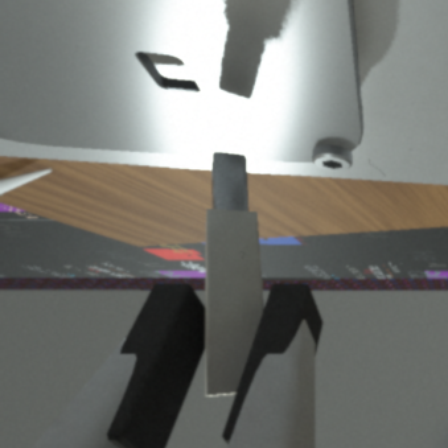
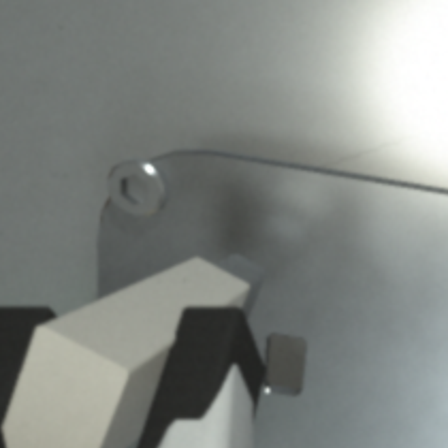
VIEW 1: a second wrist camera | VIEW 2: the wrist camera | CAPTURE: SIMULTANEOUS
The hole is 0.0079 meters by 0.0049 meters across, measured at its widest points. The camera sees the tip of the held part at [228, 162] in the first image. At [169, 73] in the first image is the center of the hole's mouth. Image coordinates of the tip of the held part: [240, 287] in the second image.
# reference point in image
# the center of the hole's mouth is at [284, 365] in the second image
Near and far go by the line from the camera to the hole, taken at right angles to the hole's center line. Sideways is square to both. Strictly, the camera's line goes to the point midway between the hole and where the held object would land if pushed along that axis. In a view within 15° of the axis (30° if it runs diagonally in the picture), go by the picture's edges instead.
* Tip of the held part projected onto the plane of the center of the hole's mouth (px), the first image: [231, 122]
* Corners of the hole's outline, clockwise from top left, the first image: [134, 52], [178, 56], [201, 92], [162, 89]
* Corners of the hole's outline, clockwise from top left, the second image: [266, 333], [305, 339], [301, 395], [262, 390]
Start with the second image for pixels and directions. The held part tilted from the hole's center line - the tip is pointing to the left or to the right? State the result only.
Right
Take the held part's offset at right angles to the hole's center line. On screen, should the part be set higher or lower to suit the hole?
lower
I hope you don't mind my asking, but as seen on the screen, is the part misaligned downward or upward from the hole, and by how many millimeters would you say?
Upward, 12.3 mm
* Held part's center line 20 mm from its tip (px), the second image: [154, 347]
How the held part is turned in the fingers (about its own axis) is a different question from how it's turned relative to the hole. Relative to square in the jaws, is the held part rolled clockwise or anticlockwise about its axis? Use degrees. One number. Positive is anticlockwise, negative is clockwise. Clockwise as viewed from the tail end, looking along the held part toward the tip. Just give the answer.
-28
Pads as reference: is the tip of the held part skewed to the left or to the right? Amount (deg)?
6 deg right
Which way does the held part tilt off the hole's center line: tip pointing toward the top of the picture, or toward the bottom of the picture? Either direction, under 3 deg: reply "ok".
ok
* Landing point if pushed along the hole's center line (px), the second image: [256, 272]
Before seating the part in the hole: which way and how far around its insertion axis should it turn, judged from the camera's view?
counterclockwise 19°
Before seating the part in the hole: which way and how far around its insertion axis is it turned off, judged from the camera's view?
clockwise 19°
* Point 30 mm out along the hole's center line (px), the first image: [146, 304]
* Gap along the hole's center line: 6.4 mm
